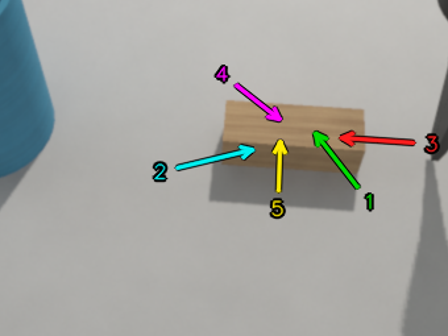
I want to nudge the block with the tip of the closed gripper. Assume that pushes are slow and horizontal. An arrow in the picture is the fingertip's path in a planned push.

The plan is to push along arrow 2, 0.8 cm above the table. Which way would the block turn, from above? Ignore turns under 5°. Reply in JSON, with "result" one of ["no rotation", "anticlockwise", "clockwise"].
{"result": "no rotation"}

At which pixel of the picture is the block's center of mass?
(292, 137)

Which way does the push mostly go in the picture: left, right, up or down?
right

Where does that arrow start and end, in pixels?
From (177, 167) to (252, 149)
